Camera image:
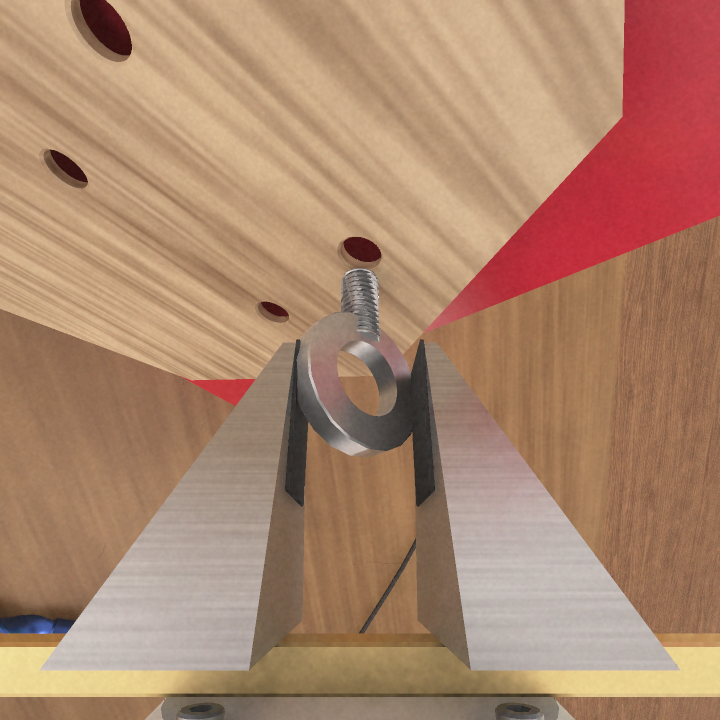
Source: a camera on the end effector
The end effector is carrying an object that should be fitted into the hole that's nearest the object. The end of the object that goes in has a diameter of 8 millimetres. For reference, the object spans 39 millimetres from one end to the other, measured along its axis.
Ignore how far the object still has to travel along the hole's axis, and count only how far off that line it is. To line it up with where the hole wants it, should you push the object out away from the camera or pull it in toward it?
Pull in
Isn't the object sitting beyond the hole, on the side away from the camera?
Yes
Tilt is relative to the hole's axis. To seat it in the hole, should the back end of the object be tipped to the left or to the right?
left
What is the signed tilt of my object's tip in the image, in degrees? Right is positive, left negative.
-14°
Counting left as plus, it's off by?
-1.6 mm
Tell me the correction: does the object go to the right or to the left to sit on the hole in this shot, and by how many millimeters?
To the left, 1.6 millimeters
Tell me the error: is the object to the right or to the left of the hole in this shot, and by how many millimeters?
To the right, 1.6 millimeters
